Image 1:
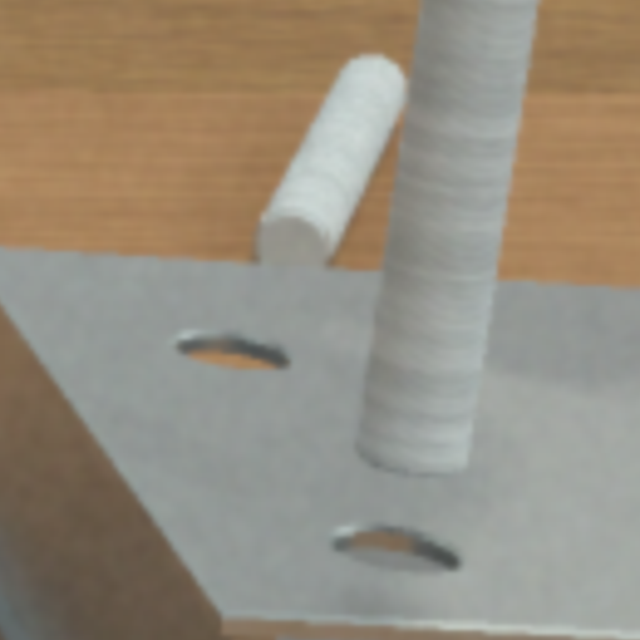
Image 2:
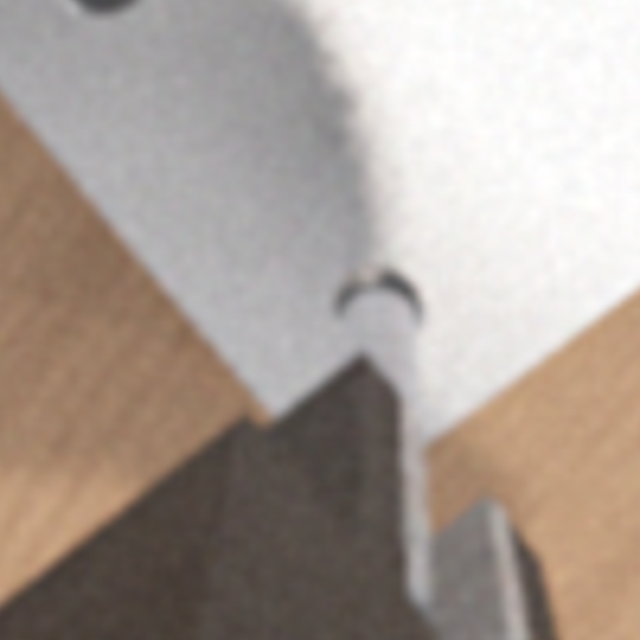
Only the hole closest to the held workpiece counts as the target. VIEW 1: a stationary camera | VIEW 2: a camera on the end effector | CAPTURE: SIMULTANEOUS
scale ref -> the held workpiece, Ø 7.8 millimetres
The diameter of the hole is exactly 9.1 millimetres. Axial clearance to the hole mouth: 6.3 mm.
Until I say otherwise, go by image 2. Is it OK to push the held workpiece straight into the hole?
Yes. It's lined up and straight, so guide it straight in.
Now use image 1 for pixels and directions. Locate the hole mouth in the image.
(397, 548)
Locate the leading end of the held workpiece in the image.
(409, 463)
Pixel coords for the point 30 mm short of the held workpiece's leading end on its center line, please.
(472, 49)
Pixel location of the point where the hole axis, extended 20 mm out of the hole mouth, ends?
(438, 276)
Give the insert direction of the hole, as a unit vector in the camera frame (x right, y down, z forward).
[-0.10, 0.96, 0.26]
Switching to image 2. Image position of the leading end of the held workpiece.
(377, 326)
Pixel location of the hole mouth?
(378, 310)
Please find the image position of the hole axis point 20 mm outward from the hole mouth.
(378, 365)
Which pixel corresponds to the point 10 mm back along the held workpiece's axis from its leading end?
(377, 353)
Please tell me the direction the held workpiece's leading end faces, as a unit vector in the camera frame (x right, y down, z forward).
[0.00, -0.23, 0.97]
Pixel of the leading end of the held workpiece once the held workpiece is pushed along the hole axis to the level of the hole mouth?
(377, 310)
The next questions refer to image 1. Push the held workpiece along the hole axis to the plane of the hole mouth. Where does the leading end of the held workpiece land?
(396, 548)
